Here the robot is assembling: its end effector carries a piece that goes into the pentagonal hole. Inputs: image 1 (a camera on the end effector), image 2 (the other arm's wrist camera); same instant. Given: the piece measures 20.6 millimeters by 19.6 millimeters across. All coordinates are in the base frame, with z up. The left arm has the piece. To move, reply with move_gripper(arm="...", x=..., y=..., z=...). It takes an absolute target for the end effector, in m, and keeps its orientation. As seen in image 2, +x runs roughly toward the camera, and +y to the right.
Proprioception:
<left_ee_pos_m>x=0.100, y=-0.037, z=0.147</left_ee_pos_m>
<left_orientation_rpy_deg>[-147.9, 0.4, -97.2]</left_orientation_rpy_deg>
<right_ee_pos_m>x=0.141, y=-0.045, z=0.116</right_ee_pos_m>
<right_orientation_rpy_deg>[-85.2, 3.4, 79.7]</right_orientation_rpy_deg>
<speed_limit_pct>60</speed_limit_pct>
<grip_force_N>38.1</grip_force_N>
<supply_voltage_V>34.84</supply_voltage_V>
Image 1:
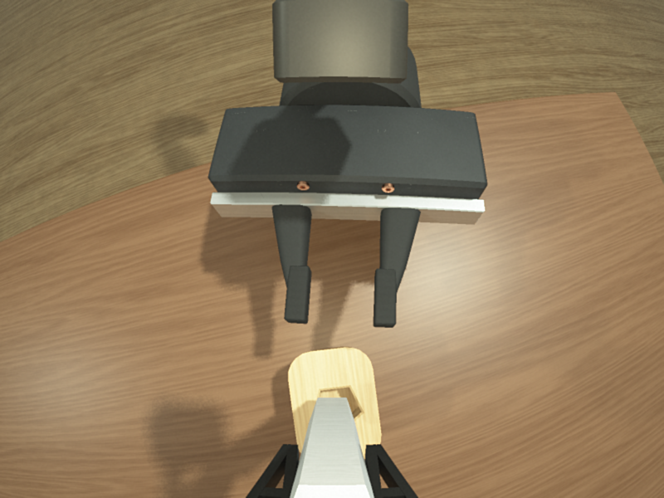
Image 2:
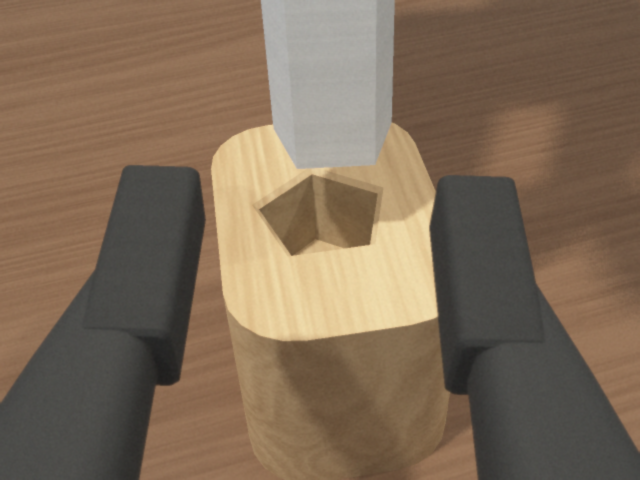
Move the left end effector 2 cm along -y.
move_gripper(arm="left", x=0.100, y=-0.057, z=0.147)
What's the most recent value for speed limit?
60%
